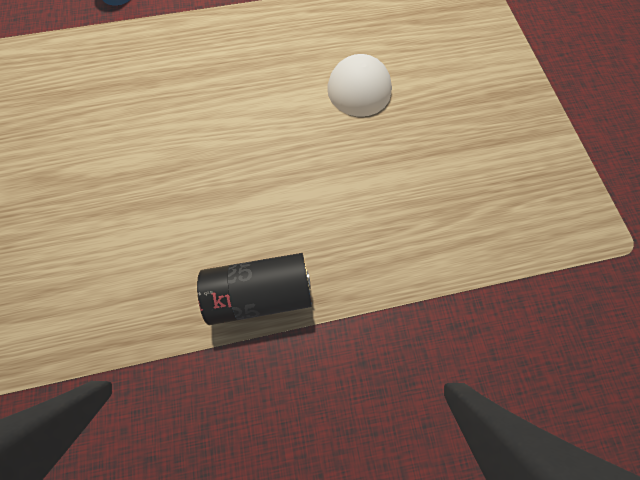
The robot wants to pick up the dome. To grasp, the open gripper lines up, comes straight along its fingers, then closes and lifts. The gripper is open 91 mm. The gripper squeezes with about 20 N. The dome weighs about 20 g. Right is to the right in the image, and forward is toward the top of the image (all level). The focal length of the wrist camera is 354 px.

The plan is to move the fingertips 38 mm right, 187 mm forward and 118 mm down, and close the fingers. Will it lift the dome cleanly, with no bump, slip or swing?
No.

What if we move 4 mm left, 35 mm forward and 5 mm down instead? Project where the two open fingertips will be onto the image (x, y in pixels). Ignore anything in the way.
(127, 269) and (412, 272)

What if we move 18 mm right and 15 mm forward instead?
(186, 330) and (501, 332)

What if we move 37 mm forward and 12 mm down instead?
(152, 269) and (419, 271)

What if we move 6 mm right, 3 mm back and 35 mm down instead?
(179, 389) and (428, 390)

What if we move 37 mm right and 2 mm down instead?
(250, 387) and (574, 389)

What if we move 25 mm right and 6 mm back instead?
(202, 411) and (539, 413)

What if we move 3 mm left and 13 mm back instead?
(89, 443) and (437, 444)

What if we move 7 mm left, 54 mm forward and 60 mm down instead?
(185, 258) and (373, 259)
